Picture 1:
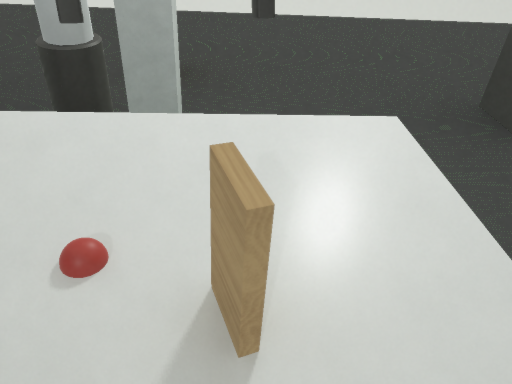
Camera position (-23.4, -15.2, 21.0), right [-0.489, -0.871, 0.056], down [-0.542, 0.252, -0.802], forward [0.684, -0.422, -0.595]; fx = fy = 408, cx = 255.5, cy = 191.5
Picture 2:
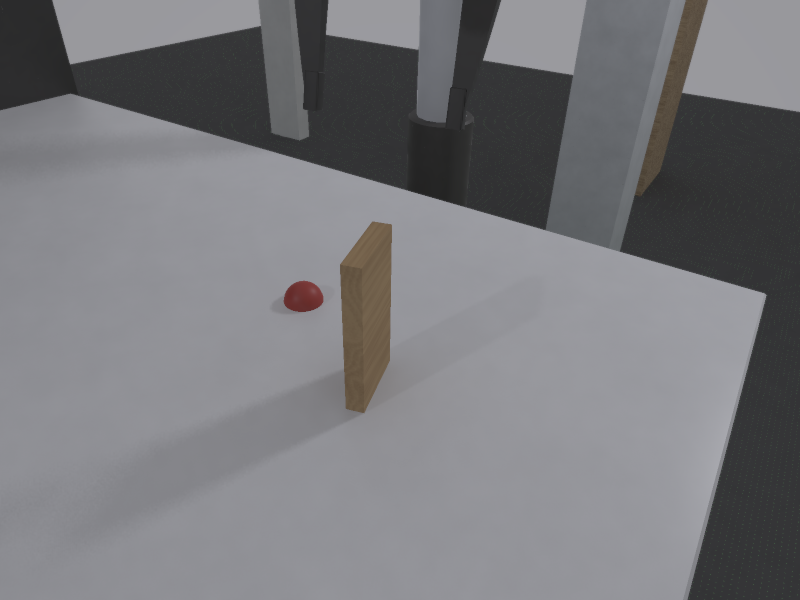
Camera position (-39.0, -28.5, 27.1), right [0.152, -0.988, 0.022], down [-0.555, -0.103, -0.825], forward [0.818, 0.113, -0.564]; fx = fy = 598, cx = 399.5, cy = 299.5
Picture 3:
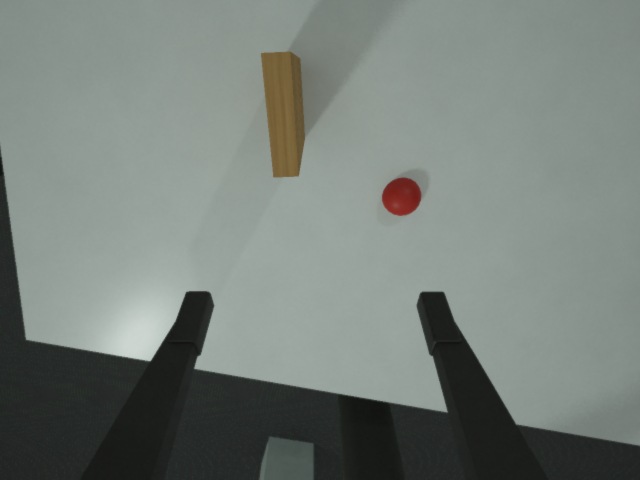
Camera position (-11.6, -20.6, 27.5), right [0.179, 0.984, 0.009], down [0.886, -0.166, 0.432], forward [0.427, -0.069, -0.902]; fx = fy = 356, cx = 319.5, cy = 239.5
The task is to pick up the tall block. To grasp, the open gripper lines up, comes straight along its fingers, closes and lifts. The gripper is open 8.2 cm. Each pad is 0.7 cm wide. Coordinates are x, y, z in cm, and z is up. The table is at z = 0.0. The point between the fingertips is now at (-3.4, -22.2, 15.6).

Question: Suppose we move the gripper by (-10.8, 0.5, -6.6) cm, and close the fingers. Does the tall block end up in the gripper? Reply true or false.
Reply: false

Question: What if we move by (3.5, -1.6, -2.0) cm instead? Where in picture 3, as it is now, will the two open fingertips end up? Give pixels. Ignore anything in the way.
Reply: (214, 338) and (380, 338)

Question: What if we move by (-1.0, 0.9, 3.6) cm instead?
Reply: (199, 335) and (476, 335)
